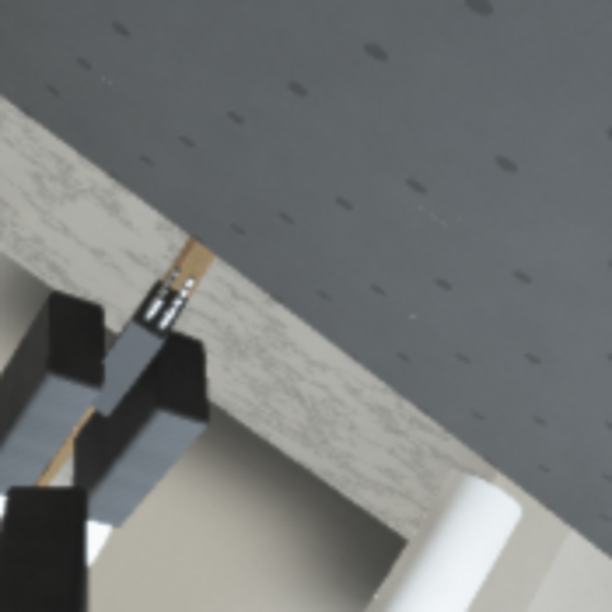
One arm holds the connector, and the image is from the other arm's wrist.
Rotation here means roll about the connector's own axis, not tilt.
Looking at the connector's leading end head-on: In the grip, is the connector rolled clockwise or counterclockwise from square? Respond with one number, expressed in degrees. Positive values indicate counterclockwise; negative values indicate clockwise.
-22
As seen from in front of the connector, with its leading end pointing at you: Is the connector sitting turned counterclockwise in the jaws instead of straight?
No
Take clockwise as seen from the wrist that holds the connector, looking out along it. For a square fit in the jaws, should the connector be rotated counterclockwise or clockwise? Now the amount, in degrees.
Clockwise, 22°
